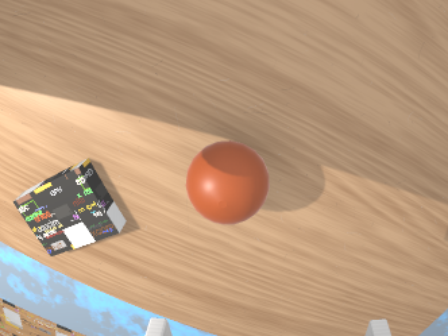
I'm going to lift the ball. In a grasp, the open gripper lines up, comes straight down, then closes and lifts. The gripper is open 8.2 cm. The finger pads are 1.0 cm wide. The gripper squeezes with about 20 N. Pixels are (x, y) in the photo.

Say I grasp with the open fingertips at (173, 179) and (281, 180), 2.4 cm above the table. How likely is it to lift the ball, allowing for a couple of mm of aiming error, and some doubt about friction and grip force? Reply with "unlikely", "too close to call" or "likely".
likely
